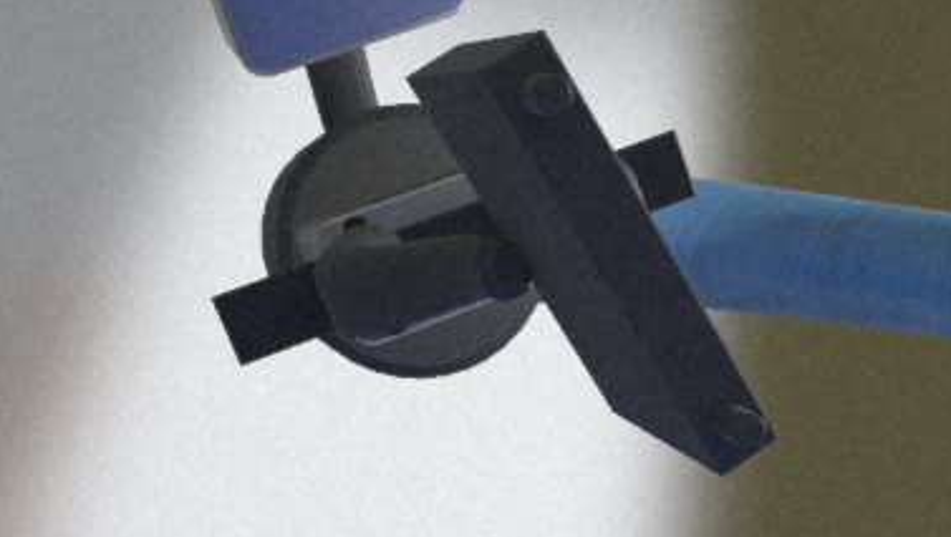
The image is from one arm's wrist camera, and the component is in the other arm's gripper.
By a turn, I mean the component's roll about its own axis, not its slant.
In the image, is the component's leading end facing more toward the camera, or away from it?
toward
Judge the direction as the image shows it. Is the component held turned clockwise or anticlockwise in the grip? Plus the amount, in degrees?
anticlockwise, 12°
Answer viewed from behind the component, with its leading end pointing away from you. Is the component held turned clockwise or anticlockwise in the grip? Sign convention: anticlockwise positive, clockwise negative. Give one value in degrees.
-12
